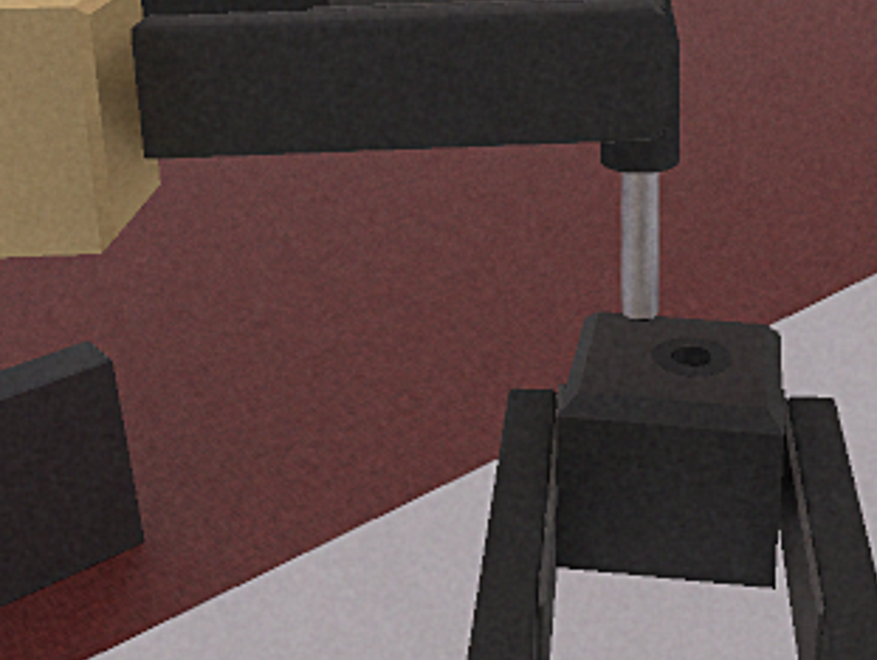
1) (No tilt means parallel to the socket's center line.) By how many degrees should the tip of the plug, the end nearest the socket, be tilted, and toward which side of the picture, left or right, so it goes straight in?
2° to the left
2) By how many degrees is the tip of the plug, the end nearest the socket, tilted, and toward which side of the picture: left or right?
2° to the right
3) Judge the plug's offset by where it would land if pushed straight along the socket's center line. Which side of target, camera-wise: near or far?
Near.
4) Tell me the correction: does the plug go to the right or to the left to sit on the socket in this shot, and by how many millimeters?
To the right, 6 millimeters
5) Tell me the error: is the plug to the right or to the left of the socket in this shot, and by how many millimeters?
To the left, 6 millimeters
